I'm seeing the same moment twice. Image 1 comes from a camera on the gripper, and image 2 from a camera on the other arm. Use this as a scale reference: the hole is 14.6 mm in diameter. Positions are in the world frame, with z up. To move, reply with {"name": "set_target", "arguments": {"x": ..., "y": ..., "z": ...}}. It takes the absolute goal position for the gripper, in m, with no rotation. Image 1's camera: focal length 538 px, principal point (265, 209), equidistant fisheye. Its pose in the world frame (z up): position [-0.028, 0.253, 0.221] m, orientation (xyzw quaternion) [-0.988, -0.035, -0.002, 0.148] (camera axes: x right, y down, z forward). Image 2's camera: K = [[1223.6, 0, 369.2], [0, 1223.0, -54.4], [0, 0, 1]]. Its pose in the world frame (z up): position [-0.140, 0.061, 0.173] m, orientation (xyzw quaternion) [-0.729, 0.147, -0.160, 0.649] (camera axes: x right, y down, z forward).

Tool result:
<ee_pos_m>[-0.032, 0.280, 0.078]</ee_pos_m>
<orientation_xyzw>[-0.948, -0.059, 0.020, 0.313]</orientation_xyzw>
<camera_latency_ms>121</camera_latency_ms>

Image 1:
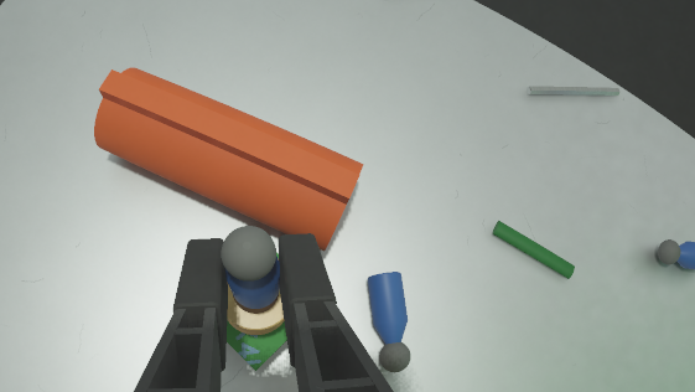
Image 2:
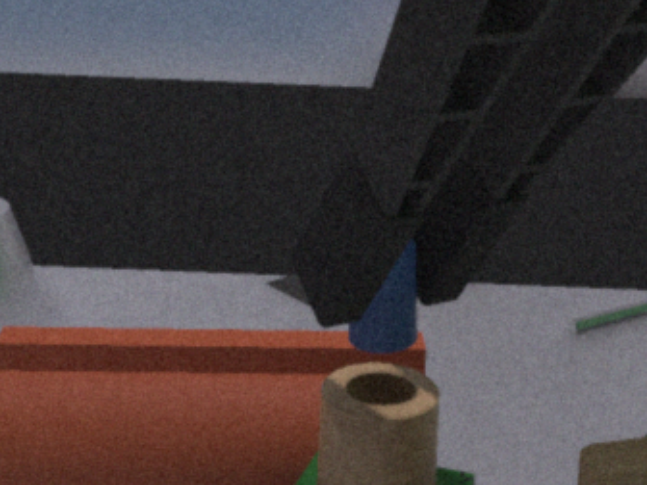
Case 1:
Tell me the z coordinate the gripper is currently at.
0.078

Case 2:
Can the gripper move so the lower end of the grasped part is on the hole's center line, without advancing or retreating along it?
{"name": "set_target", "arguments": {"x": -0.032, "y": 0.280, "z": 0.078}}
